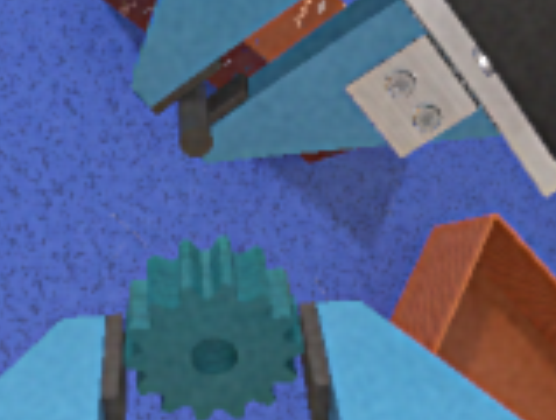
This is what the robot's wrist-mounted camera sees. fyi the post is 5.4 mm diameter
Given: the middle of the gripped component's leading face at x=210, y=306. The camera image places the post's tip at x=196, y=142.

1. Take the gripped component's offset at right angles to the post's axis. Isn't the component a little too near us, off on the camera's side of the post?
No

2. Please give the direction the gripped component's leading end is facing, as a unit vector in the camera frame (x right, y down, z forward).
[-0.01, -0.68, 0.74]

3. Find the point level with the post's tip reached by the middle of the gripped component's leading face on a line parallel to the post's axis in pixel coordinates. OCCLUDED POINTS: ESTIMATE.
x=197, y=153

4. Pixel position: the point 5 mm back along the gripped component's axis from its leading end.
x=212, y=332

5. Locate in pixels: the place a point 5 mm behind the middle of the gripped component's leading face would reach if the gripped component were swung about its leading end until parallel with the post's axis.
x=213, y=331

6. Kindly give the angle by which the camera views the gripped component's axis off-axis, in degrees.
37°

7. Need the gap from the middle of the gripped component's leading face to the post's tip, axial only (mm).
41.1 mm
